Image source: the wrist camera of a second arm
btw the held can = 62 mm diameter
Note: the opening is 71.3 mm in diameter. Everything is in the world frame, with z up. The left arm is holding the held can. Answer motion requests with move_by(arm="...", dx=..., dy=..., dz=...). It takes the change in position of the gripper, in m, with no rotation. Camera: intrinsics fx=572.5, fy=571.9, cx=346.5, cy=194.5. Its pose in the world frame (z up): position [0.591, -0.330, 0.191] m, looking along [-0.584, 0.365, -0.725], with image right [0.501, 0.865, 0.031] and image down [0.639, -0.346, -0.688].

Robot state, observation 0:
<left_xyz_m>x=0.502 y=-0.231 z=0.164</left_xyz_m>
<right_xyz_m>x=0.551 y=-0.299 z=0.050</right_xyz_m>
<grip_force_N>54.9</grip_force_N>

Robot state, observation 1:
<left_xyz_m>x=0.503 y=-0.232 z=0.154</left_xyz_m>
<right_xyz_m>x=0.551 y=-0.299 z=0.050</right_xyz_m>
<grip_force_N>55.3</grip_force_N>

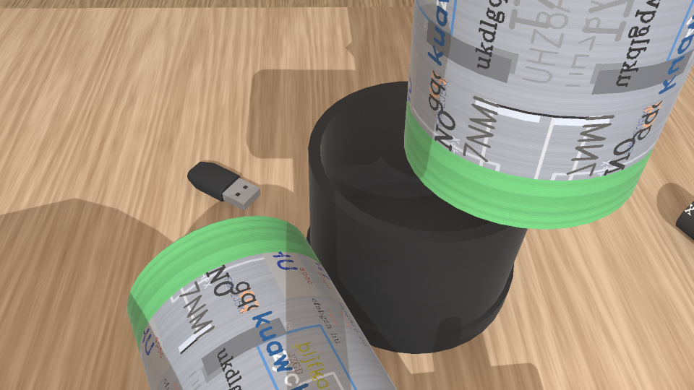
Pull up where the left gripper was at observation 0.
x=0.502 y=-0.231 z=0.164
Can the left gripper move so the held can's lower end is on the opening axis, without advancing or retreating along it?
move_by(arm="left", dx=-0.032, dy=-0.003, dz=0.000)
